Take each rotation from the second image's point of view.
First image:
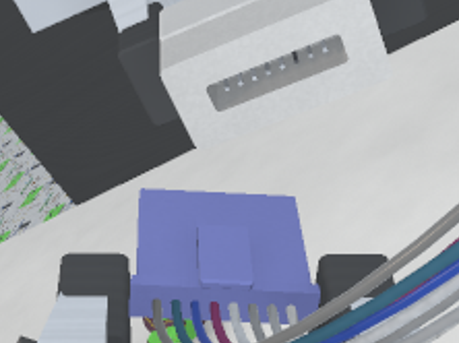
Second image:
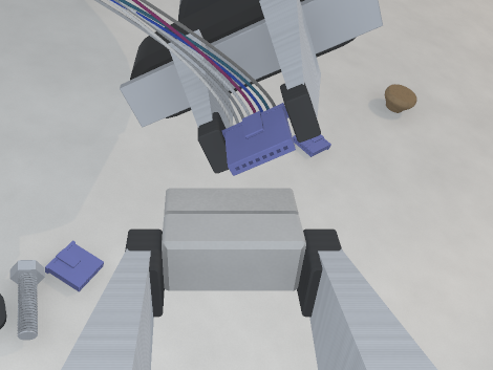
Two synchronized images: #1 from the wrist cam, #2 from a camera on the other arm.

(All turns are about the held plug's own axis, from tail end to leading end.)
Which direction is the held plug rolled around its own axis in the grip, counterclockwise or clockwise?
counterclockwise

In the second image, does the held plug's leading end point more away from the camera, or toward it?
toward
